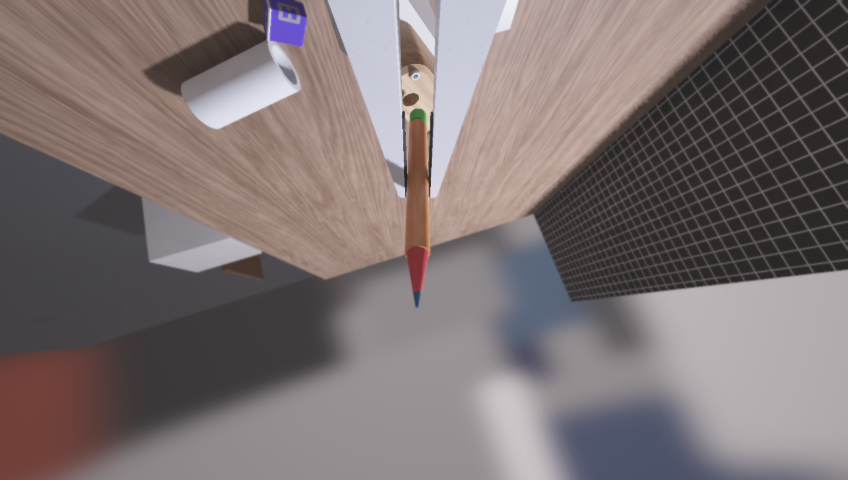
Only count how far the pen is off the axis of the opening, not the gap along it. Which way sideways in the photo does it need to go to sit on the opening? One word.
left

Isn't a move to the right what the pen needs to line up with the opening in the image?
No

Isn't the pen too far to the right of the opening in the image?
Yes

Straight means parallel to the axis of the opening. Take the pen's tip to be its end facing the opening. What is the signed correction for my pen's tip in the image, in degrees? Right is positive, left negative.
-11°

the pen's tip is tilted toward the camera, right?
no

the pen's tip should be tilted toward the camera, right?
yes

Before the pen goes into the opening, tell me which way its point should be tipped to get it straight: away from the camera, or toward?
Toward
